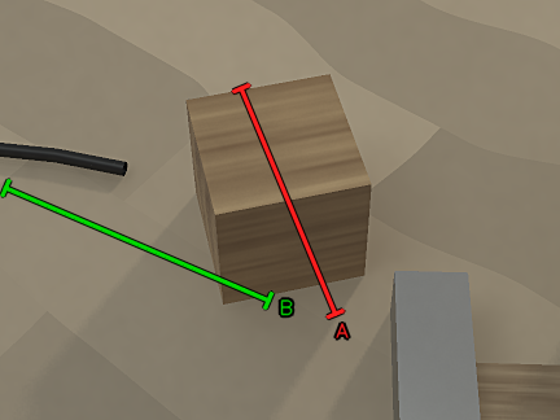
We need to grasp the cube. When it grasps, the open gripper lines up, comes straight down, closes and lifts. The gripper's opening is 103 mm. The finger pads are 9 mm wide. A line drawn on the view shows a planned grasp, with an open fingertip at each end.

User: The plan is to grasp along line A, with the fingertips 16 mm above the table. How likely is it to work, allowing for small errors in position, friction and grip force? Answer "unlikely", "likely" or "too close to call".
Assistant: likely
